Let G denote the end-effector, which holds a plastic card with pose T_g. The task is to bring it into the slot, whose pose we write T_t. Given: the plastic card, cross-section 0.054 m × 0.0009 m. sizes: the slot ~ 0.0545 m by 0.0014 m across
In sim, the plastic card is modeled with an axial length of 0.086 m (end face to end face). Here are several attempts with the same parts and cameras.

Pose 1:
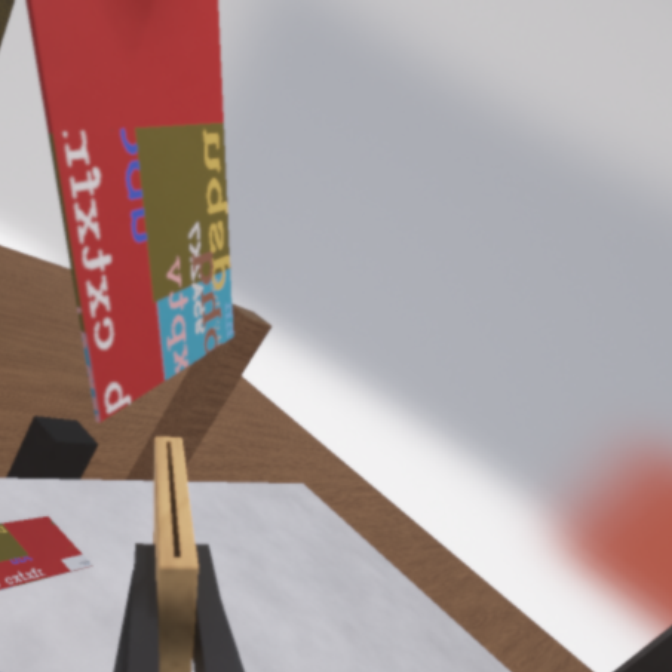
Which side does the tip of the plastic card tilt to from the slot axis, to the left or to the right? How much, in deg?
7° right
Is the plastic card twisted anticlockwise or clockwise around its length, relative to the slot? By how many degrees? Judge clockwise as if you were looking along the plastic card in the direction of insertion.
32° clockwise
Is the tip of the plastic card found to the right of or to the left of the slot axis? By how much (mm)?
0.1 mm left
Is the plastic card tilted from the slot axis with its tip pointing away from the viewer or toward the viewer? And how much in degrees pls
0°
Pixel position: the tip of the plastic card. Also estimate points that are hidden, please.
(175, 373)

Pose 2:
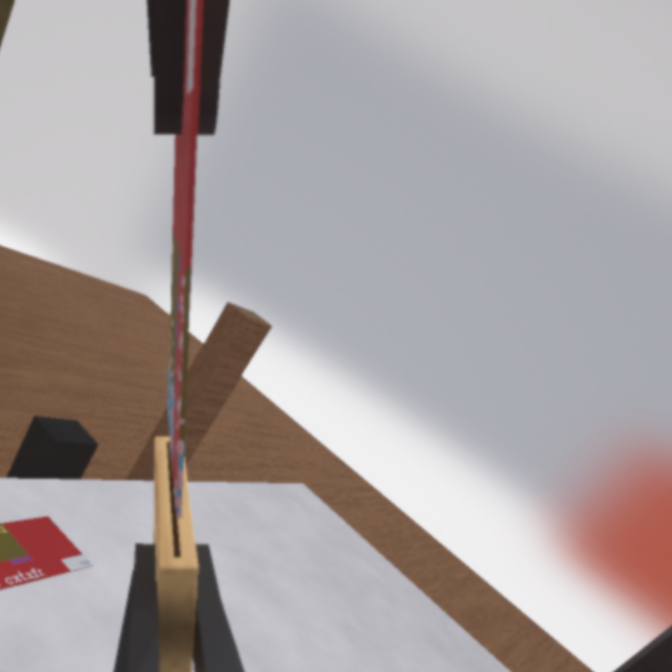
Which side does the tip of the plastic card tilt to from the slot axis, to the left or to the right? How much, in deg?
0°
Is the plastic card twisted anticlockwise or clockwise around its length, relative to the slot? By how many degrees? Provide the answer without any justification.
0°
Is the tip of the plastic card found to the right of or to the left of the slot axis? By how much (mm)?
0.0 mm
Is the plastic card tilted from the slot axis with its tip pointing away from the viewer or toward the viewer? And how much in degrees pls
0°
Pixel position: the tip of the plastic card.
(173, 456)
